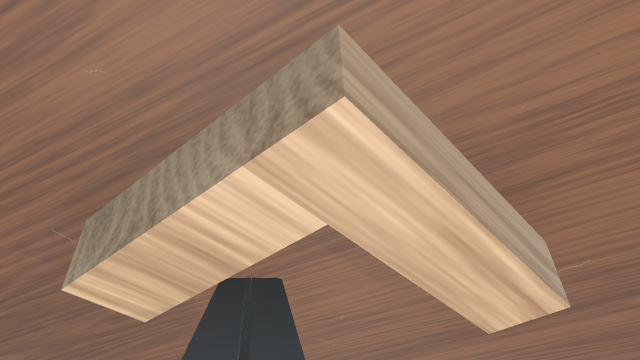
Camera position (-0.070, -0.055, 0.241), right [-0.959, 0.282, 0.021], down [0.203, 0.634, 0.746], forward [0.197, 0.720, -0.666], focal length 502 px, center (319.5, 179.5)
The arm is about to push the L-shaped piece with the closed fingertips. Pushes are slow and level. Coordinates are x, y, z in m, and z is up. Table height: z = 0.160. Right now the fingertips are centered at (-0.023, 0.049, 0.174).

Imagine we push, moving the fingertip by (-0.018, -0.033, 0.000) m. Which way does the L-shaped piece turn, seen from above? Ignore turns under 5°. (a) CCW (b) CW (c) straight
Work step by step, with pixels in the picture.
The push goes from (252, 281) to (274, 188).
In the picture, it goes mostly up.
The center of mass is at (333, 216). Projected to the push's height, it's at (333, 229).
The push's line passes left of the center of mass.
Pushing up, left of the center of mass, turns it clockwise.
Answer: b

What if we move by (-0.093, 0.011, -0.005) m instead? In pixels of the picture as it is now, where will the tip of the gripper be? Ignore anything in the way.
(629, 225)

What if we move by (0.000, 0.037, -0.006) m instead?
(297, 322)
